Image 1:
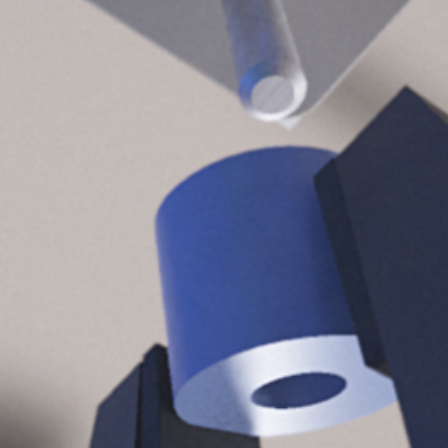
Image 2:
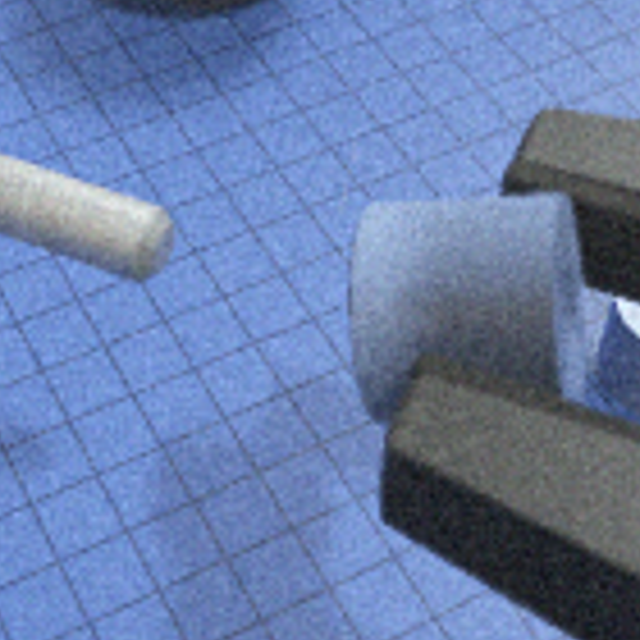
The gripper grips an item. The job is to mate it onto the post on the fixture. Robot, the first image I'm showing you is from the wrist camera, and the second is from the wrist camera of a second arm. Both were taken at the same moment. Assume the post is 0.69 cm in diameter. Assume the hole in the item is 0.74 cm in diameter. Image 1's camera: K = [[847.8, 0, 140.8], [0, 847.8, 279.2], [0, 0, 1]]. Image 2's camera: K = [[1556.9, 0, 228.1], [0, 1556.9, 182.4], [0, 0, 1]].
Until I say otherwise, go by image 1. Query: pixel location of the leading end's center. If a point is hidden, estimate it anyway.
(263, 213)
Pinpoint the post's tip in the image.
(273, 95)
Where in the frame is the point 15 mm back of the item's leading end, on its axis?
(295, 374)
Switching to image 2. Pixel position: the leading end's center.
(376, 313)
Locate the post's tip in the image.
(164, 250)
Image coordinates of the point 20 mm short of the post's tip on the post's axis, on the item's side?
(378, 324)
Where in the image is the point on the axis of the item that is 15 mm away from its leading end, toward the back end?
(553, 308)
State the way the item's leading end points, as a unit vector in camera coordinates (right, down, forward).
[-0.94, 0.05, 0.33]
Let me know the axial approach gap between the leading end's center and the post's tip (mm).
19.0 mm
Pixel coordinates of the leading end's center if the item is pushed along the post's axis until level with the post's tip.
(177, 245)
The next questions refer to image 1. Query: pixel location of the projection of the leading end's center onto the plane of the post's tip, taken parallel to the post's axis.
(243, 104)
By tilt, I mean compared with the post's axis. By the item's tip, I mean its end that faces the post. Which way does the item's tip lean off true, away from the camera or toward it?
Toward
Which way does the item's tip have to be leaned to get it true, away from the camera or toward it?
Away
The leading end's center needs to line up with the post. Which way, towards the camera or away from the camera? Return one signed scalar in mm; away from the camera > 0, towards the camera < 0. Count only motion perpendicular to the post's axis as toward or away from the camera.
-0.1
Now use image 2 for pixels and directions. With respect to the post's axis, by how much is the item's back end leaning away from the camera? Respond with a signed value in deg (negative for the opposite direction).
-5
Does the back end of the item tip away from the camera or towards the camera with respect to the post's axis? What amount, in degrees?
towards, 5°
